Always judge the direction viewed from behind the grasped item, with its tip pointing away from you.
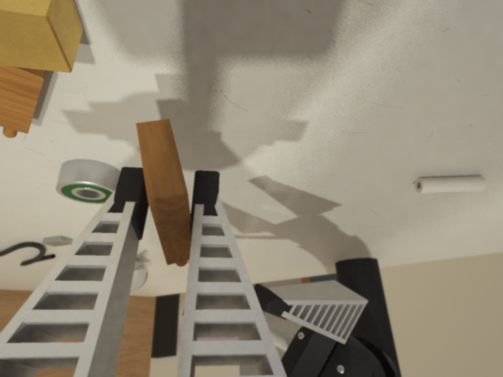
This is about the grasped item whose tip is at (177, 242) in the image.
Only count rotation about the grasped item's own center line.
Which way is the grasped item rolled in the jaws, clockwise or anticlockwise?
Anticlockwise
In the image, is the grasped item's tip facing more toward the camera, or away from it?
Away
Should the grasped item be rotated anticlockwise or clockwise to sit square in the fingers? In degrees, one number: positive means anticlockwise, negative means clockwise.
-16.4
